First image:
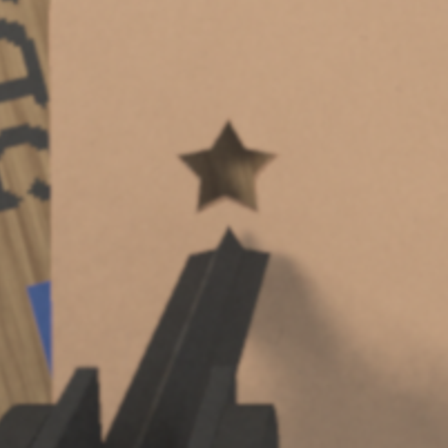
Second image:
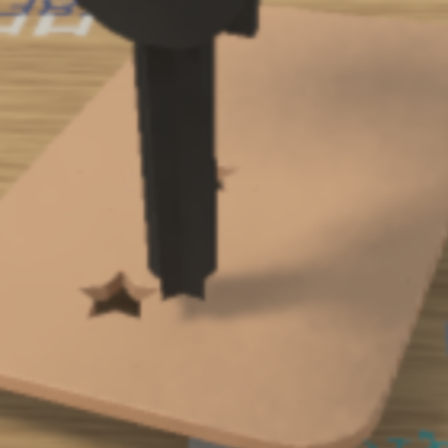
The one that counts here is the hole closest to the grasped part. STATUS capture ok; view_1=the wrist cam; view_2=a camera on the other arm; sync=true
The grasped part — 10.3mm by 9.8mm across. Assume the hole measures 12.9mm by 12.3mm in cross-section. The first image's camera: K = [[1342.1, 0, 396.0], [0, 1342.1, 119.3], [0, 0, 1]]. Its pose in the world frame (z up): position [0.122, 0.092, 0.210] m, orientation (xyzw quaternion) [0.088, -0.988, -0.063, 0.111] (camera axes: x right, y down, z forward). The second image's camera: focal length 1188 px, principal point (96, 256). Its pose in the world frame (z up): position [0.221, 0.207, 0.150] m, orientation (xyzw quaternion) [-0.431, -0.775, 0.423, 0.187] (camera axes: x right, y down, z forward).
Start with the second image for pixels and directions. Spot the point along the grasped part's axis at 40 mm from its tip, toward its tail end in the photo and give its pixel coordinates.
(174, 67)
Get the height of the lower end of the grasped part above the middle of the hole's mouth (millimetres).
5.9 mm
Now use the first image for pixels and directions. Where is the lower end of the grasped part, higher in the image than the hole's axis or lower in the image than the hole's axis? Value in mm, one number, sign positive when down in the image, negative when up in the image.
+11.0
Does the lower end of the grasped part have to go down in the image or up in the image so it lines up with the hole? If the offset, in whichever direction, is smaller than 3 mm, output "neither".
up
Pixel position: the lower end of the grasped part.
(230, 266)
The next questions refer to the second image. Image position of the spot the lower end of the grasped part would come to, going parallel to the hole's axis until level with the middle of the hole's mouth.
(184, 310)
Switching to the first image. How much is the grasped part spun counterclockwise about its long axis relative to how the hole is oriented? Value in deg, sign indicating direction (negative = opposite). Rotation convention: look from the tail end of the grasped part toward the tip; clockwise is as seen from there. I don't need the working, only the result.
+3
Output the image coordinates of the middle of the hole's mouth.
(228, 171)
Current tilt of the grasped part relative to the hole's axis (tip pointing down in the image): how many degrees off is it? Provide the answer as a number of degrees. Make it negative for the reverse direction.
-5
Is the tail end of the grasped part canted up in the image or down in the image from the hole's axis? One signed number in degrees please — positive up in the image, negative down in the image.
-5
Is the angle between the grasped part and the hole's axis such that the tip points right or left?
right
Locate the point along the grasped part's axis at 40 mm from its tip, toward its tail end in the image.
(181, 403)
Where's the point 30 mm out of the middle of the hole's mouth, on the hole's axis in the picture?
(252, 222)
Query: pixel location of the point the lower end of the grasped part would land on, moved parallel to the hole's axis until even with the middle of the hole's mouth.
(226, 254)
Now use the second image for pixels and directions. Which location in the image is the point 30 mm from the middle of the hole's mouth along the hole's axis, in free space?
(104, 125)
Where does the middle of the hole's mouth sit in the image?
(118, 295)
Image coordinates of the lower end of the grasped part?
(182, 278)
